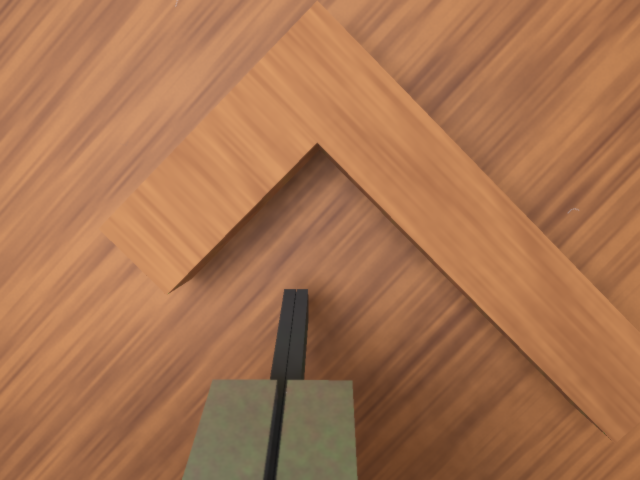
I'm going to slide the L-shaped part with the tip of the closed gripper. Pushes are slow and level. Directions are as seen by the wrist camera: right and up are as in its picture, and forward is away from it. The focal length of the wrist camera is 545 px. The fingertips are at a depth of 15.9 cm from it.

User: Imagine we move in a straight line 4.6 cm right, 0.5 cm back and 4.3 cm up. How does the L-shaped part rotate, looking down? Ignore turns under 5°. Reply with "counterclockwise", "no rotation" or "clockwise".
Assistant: no rotation
